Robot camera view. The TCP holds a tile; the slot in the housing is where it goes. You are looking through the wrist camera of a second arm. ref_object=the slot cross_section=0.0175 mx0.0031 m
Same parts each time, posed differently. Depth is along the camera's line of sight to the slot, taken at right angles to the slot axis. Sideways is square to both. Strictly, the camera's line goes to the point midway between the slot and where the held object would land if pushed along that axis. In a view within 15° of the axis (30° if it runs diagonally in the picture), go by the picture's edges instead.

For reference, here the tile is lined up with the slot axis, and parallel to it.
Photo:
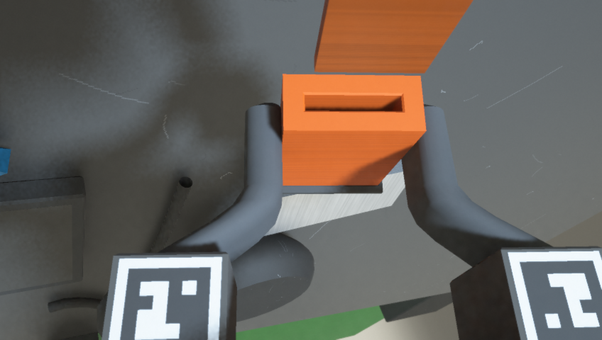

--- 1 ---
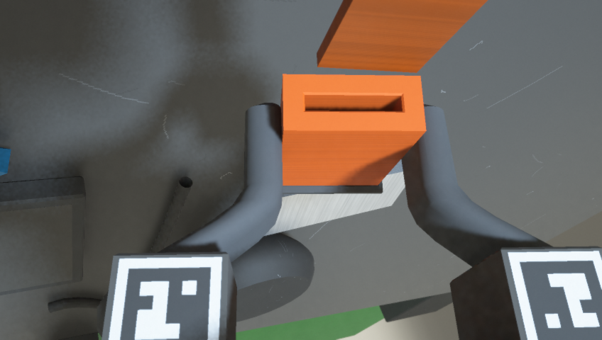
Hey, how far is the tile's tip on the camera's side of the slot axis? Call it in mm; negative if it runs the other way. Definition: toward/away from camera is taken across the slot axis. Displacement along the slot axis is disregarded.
-3
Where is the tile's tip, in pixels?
(367, 63)

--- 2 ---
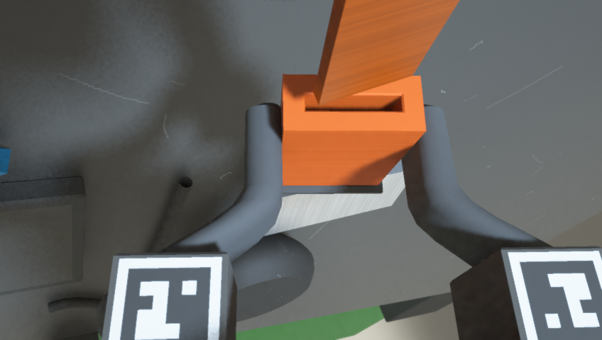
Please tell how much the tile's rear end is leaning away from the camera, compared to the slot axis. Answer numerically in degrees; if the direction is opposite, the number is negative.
0
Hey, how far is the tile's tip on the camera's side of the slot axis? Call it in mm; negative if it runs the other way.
0
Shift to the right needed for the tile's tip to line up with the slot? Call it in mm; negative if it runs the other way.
0
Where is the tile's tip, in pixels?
(363, 84)

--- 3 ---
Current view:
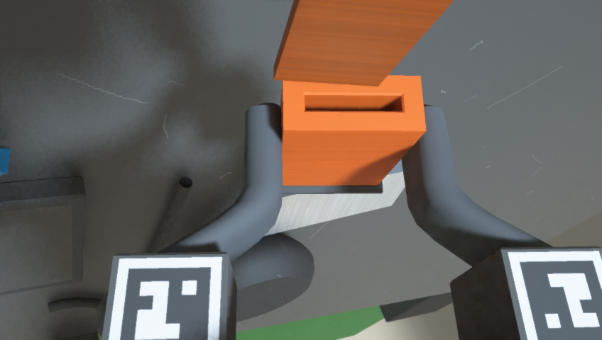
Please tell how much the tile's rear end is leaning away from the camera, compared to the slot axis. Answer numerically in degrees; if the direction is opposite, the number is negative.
-1
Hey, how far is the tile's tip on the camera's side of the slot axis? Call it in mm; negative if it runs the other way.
2
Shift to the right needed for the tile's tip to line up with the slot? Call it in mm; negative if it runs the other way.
6
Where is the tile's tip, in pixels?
(326, 76)

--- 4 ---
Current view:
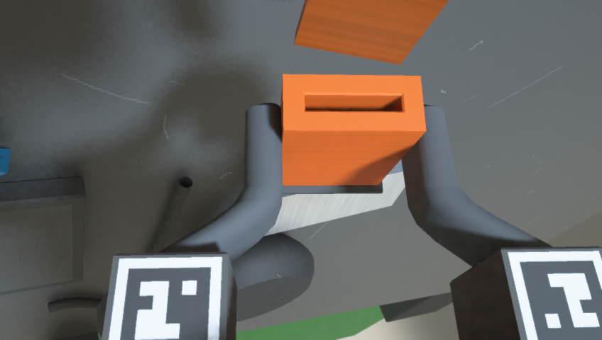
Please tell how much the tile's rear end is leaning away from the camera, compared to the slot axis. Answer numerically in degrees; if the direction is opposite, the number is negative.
2
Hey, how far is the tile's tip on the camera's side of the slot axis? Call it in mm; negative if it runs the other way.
-2
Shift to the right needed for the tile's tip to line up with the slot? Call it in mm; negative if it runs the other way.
4
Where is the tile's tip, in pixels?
(348, 48)

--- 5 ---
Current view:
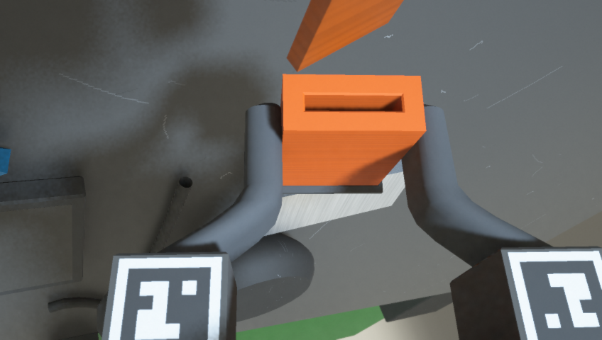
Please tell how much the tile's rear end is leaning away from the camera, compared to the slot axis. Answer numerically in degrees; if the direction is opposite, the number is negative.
7
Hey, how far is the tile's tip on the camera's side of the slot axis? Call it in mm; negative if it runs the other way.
2
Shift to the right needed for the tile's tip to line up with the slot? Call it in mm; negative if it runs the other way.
5
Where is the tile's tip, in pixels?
(339, 40)

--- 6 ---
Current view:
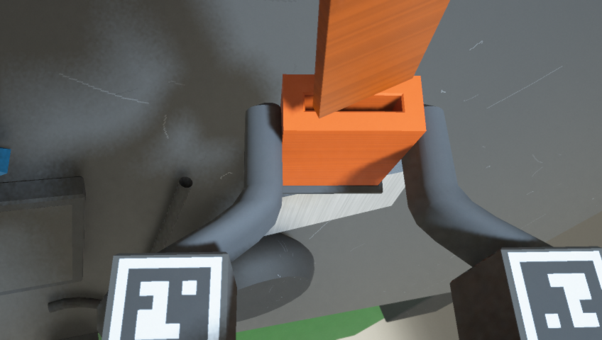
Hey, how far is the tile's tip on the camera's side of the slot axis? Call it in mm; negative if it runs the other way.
2
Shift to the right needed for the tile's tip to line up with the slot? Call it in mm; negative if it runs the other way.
-1
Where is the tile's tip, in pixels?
(362, 92)

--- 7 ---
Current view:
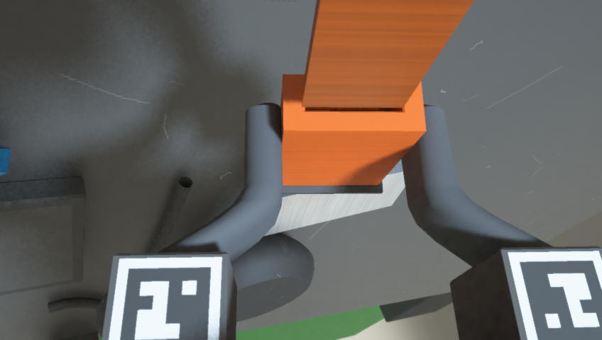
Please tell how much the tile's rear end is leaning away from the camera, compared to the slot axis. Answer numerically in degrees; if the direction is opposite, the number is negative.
0
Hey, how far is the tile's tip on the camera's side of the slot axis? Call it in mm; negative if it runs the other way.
3
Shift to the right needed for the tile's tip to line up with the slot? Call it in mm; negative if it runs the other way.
0
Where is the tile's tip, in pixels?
(352, 101)
